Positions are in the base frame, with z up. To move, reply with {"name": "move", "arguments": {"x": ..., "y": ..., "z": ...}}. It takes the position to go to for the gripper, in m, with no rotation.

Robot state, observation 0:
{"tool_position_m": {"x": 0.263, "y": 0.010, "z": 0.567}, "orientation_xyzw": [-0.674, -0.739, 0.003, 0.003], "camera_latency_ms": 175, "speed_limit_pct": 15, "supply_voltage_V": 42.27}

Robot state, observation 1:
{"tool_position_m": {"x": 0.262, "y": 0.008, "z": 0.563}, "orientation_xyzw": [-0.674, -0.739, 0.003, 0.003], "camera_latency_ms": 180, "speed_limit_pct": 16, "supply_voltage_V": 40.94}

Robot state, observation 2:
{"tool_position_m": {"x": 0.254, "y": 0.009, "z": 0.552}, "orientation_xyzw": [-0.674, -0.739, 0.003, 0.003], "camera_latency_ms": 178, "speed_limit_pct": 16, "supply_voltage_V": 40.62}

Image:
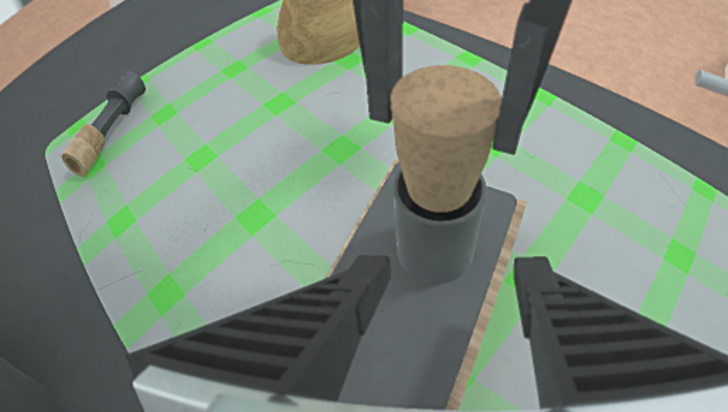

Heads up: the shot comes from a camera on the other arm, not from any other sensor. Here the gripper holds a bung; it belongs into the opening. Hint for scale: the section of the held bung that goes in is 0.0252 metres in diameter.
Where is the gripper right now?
{"x": 0.254, "y": 0.009, "z": 0.552}
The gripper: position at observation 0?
{"x": 0.263, "y": 0.010, "z": 0.567}
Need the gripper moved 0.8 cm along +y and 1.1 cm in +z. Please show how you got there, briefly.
Now at {"x": 0.254, "y": 0.009, "z": 0.552}
Move by {"x": 0.000, "y": 0.008, "z": 0.011}
x: 0.254 + 0.000 = 0.254
y: 0.009 + 0.008 = 0.017
z: 0.552 + 0.011 = 0.563
So: {"name": "move", "arguments": {"x": 0.254, "y": 0.017, "z": 0.563}}
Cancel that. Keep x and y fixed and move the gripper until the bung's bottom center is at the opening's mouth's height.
{"name": "move", "arguments": {"x": 0.254, "y": 0.009, "z": 0.552}}
